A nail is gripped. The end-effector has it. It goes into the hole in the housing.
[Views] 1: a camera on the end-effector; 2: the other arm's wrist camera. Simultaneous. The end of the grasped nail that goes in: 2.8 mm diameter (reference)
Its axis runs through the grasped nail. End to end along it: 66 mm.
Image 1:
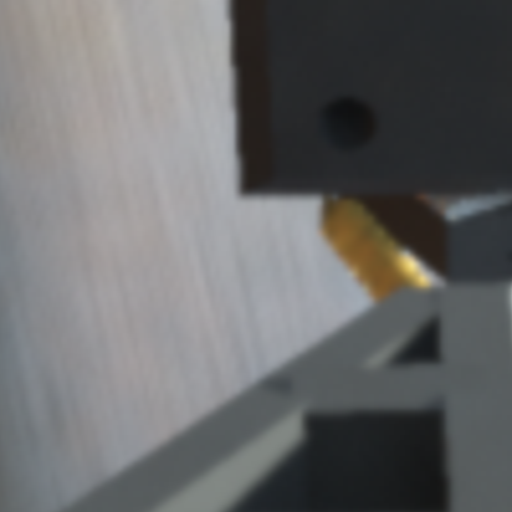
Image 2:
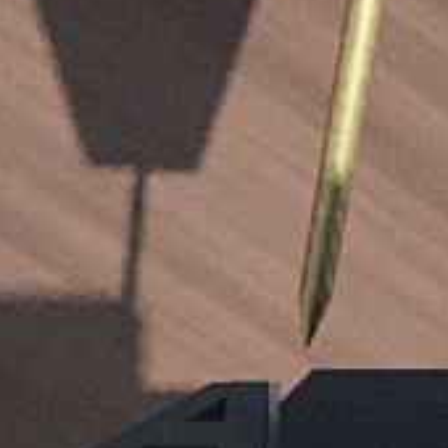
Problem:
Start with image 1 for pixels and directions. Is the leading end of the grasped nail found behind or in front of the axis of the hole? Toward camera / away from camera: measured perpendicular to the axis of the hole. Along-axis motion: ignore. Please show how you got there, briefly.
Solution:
Image 1: leading end at (325, 201), hole at (346, 124)
Image 2: leading end at (306, 346), hole at (350, 375)
Let g be the gap along the axis, d the offset away from image 1's camera, and s the offset to the right in image 1
s ≈ -1.1 mm
In image 1 it looks 4.4 mm out along the axis: 0.44 g + 0.9 d + 0.01 s = 4.4
In image 2 it looks 2.4 mm out along the axis: 1.0 g + 0.02 s = 2.4
Solving: g = 2.4 mm, d = 3.7 mm
Answer: Behind

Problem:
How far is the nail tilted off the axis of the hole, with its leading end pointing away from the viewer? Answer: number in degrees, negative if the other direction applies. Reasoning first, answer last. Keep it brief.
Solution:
Leading end at (325, 201)
10 mm back along its center line: (371, 256)
If it were straight, that would be at (321, 288)
The difference has a component of 29.2 px toward the viewer
At about 16.42 px/mm, that's 29.2 / 16.42 = 1.8 mm
Its back end leans asin(1.8 / 10) = 10° that way, so its leading end points away from the viewer
Answer: 10

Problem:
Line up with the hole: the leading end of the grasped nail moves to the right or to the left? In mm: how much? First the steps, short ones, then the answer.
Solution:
Leading end at (325, 201), hole at (346, 124)
Gap along the axis ≈ 2.4 mm
Pushed straight in, it lands at (326, 181)
Its miss has a component of 18.7 px to the left
Scale that way ≈ 17.44 px/mm
Offset = 18.7 / 17.44 = 1.1 mm
Answer: 1.1 mm right

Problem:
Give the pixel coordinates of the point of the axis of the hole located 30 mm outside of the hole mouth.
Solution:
(338, 411)

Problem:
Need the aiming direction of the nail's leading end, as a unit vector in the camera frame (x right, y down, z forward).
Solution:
[-0.26, -0.36, 0.90]

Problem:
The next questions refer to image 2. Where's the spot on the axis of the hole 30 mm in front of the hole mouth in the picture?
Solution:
(351, 9)

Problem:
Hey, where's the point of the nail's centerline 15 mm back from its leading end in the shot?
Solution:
(337, 165)

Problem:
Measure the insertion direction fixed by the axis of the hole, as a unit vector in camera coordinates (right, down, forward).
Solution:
[0.00, 1.00, 0.02]

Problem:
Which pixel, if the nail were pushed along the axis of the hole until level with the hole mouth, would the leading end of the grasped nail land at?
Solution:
(306, 375)
